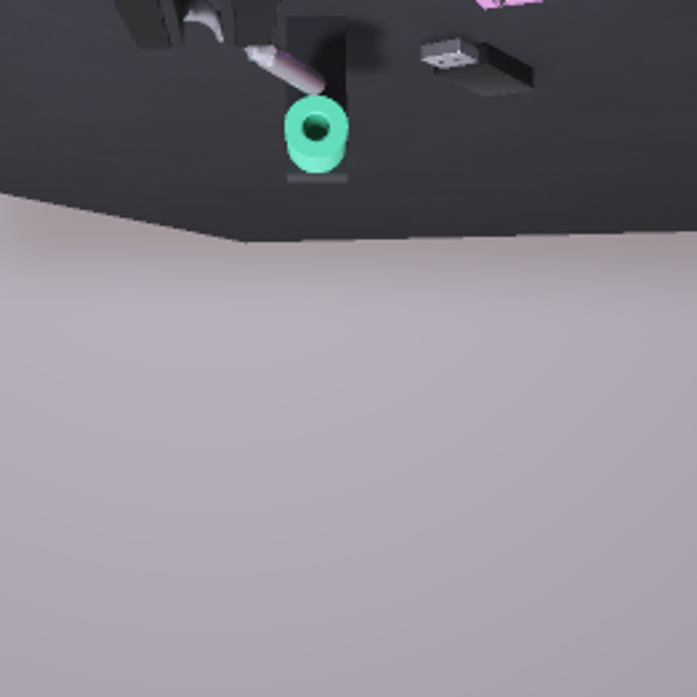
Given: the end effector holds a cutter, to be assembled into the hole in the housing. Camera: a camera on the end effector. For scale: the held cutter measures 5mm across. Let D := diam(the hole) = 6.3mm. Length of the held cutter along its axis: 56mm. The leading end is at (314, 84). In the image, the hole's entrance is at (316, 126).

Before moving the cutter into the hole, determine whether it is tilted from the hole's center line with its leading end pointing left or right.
Right
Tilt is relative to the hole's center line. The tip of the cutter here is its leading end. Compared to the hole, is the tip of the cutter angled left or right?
Right.
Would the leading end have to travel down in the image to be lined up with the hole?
Yes
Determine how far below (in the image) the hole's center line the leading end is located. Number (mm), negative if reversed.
-2.1
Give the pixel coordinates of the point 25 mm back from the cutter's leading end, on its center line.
(265, 53)
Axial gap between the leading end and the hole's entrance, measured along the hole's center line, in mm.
Unclear from nearly end-on: about 28 to 52 mm. A side view would settle it.
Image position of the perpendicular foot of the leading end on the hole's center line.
(315, 94)
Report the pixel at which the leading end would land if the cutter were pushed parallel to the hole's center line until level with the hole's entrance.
(315, 117)
